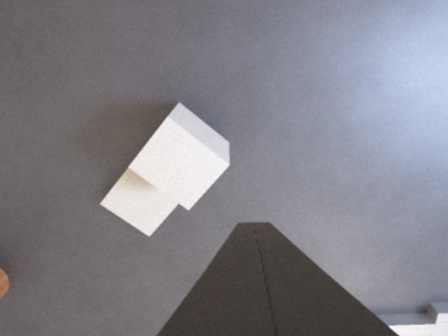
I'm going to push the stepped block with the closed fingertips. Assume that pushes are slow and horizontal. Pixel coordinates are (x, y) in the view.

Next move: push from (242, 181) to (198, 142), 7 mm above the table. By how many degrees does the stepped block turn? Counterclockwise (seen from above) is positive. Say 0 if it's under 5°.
30
